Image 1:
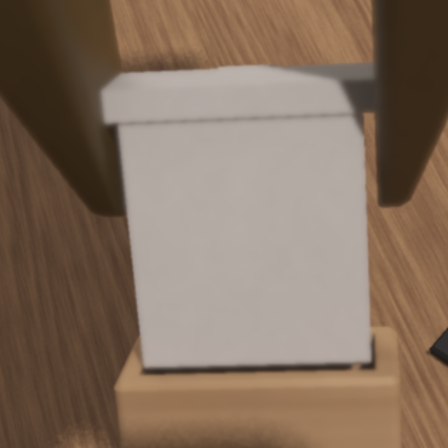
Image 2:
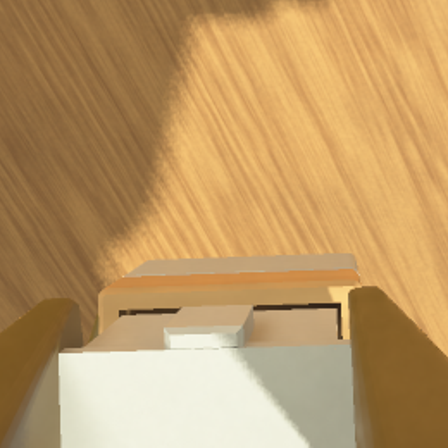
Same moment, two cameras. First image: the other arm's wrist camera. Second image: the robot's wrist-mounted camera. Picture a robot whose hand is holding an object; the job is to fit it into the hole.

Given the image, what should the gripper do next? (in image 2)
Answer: It's lined up and straight, so guide it straight in.
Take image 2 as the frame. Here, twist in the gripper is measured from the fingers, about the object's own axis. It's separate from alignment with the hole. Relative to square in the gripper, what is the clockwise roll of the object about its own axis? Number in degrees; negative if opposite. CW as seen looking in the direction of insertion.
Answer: 0.0
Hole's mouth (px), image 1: x=260, y=353
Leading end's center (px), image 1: x=260, y=351
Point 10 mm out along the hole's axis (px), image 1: x=250, y=213
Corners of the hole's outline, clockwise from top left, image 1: x=154, y=338, x=374, y=332, x=376, y=369, x=138, y=375
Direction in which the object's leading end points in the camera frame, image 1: [0.05, 0.94, 0.34]
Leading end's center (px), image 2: x=230, y=351
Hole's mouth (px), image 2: x=230, y=350
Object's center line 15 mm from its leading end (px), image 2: x=211, y=390
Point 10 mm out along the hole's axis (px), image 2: x=219, y=375
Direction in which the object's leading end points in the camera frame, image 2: [0.06, 0.07, 1.00]
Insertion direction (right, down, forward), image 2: [0.06, 0.07, 1.00]
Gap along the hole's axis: 0.1 mm
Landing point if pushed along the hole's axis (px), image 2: x=230, y=350
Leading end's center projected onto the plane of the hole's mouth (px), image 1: x=260, y=353
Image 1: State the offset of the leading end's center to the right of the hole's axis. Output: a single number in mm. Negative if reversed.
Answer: 0.0
